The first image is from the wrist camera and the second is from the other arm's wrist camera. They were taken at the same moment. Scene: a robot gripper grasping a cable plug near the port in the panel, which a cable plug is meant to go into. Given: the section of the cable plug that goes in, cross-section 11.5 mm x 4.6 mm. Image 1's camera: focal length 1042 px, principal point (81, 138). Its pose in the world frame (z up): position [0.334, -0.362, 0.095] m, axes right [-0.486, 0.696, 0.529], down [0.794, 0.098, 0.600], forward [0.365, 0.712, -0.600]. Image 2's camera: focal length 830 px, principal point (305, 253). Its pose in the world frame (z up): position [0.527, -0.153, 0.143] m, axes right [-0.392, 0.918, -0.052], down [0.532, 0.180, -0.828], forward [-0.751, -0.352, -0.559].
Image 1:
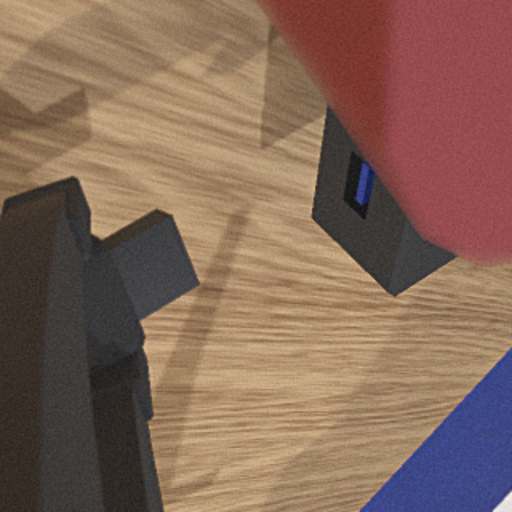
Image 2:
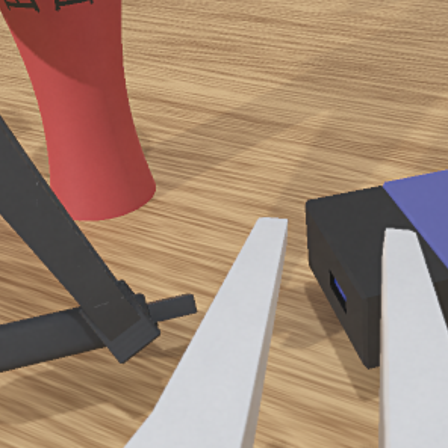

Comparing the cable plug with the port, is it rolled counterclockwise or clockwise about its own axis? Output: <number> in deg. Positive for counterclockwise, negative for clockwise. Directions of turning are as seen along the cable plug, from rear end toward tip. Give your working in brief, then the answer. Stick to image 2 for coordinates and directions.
Across its tip, its midline runs from (191, 293) to (195, 311)
Matched to the port, that would run from (192, 295) to (194, 310)
So it's rolled about 33° counterclockwise
=> 33
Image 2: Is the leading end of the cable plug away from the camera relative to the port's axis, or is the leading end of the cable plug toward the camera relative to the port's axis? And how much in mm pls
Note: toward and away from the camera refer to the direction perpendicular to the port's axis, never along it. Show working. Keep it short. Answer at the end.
Image 2: tip at (193, 302), port at (337, 291)
Image 1: tip at (179, 245), port at (358, 186)
Let g be the gap along the axis, d the offset away from image 2's camera, and s the offset downward in image 2
s ≈ -4.9 mm
In image 2 it looks 34.6 mm out along the axis: 0.97 g + 0.24 d = 34.6
In image 1 it looks -5.5 mm across the axis (down is positive): -0.91 d - 0.41 s = -5.5
Solving: g = 33.6 mm, d = 8.3 mm
=> away, 8.3 mm
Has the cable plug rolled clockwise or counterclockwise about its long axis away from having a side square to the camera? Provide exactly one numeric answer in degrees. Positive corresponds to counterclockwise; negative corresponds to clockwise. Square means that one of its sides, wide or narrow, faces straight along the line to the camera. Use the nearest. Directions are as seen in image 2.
-3
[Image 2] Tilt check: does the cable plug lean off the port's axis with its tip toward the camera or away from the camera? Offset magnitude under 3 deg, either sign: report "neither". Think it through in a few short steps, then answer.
If it were straight, the cable plug would be seen about 86° from end-on
It's seen about 85° from end-on
Its rear end leans 86 - 85 = 1° toward the camera, so its tip points away from the camera
=> neither
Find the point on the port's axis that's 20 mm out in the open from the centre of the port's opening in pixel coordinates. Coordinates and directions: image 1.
(257, 245)
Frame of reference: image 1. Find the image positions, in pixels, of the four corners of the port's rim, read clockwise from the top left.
(351, 149), (375, 171), (365, 221), (342, 199)
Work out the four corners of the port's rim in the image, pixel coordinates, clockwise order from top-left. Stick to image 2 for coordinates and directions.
(329, 268), (345, 297), (346, 315), (330, 286)
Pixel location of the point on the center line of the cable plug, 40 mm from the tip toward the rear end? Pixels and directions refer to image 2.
(22, 342)
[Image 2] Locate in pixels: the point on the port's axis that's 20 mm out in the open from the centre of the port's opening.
(257, 309)
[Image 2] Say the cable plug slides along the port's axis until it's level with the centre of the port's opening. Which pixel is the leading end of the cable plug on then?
(325, 273)
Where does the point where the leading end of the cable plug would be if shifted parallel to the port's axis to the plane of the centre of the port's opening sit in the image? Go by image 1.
(361, 141)
